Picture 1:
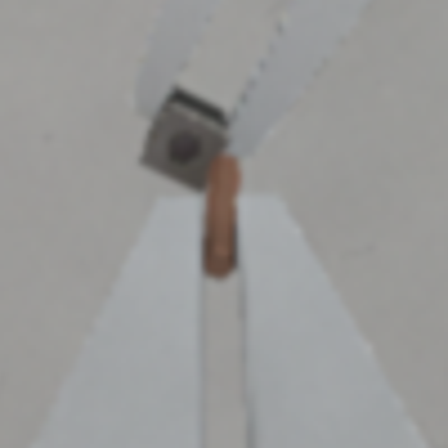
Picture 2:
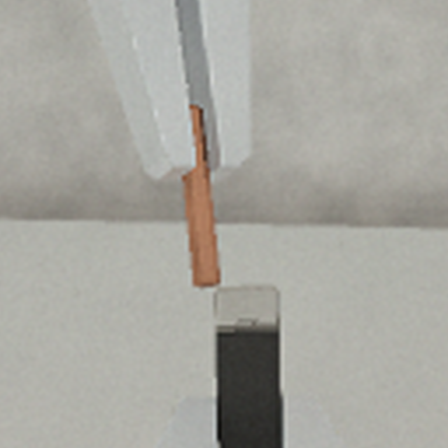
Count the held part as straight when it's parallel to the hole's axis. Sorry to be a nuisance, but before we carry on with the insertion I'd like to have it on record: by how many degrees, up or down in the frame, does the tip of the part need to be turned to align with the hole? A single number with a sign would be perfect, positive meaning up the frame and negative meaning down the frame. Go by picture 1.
-15°
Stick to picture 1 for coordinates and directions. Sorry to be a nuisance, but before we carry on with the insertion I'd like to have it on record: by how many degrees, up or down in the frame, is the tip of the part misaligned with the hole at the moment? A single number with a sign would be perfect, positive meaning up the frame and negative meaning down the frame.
+15°
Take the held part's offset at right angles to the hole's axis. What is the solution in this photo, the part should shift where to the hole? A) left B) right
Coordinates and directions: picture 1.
A
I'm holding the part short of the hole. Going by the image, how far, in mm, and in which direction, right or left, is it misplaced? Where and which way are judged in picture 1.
5.9 mm, right
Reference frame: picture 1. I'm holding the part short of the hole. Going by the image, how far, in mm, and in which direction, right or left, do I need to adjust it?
5.9 mm, left
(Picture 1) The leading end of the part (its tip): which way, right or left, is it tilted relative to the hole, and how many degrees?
Right, 3°
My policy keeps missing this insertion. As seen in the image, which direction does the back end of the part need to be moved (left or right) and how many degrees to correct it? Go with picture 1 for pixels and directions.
Right, 3 degrees
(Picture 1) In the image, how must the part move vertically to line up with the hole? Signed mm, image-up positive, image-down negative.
+2.3 mm
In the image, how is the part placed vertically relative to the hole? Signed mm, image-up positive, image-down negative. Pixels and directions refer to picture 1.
-2.3 mm
